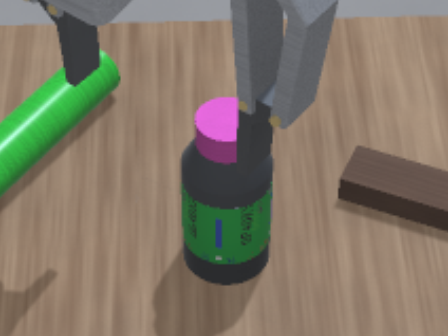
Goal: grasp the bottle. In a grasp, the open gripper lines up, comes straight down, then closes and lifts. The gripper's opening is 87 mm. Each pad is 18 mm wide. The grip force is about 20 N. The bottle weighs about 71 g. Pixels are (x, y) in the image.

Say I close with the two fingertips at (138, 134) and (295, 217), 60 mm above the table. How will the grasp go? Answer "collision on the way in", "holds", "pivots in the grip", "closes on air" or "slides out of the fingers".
holds
